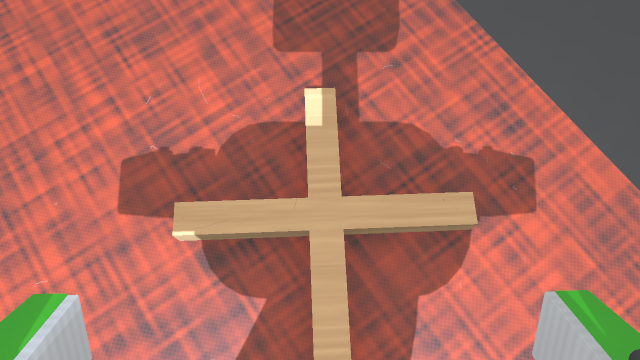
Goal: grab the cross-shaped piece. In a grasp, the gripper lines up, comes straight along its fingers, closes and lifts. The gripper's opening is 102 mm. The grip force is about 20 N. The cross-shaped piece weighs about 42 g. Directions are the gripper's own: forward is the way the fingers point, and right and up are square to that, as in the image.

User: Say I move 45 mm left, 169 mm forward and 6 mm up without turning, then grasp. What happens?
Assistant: A finger hits the cross-shaped piece on the way in.

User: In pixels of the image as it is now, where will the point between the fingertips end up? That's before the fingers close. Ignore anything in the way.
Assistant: (232, 121)

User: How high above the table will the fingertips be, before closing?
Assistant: 11 mm
